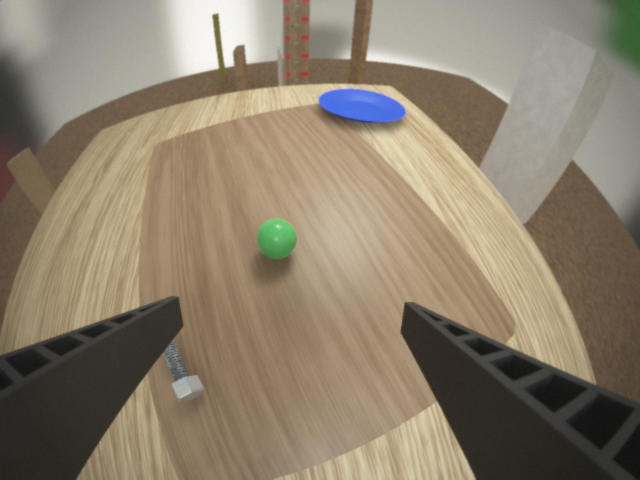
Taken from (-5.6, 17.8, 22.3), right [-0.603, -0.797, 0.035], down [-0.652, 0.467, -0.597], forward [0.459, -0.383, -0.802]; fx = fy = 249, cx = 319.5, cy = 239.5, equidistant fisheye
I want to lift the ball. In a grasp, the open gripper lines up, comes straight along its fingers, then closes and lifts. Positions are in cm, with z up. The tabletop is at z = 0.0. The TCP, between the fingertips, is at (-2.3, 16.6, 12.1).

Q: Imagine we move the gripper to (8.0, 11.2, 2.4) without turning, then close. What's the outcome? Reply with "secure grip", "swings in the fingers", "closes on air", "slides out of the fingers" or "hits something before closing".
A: secure grip

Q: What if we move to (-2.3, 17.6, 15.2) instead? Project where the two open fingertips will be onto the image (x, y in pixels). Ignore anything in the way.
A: (126, 292) and (413, 304)

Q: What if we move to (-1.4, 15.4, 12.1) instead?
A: (195, 285) and (406, 288)

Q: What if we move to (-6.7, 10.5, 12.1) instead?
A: (344, 318) and (518, 302)

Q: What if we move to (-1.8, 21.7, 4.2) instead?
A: (172, 373) and (305, 389)

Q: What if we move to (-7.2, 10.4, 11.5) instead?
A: (351, 328) and (517, 310)

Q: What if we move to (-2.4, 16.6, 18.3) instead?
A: (99, 231) and (479, 235)

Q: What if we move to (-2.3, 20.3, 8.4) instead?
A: (160, 360) and (331, 378)

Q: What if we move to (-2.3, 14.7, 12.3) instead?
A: (211, 290) and (429, 291)
